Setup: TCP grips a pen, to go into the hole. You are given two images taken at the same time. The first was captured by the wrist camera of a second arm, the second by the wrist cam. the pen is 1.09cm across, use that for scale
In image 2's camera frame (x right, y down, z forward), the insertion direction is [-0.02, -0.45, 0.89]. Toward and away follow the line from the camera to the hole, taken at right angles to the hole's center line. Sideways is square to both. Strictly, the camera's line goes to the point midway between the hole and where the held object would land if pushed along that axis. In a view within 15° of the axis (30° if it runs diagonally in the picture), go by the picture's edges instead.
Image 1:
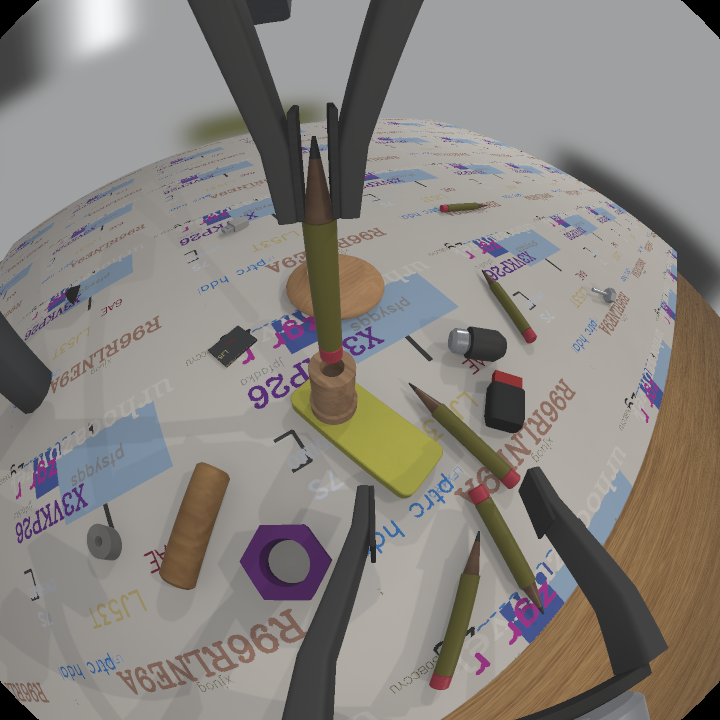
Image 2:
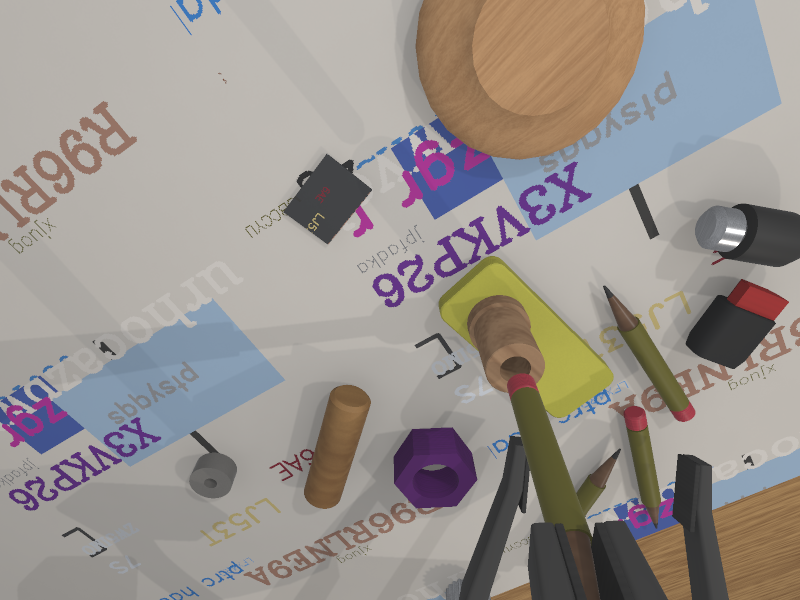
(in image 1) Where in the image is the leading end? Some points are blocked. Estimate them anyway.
[331, 355]
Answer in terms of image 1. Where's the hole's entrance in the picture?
[332, 366]
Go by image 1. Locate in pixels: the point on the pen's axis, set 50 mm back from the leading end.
[323, 268]
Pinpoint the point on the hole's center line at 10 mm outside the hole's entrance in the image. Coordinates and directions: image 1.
[331, 354]
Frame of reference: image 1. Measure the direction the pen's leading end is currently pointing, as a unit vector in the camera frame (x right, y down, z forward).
[-0.01, 0.59, 0.81]
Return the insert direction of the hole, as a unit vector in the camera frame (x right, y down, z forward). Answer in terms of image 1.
[-0.05, 0.59, 0.80]
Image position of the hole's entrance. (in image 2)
[515, 369]
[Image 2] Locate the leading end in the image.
[520, 383]
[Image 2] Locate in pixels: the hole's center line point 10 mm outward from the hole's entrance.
[521, 384]
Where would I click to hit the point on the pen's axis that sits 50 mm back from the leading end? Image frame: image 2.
[553, 484]
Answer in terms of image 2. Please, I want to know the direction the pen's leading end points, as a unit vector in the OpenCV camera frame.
[0.02, -0.45, 0.89]
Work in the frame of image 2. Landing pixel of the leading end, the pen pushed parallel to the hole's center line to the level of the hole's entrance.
[515, 369]
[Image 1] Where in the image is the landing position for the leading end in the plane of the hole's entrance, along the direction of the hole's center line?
[332, 366]
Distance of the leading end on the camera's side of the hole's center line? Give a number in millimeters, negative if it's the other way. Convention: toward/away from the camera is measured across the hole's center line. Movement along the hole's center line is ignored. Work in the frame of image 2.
-0.2
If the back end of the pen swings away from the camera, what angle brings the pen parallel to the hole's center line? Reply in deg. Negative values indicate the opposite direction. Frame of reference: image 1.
0
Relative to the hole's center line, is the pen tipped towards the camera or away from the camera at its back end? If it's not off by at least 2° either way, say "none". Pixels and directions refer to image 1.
none
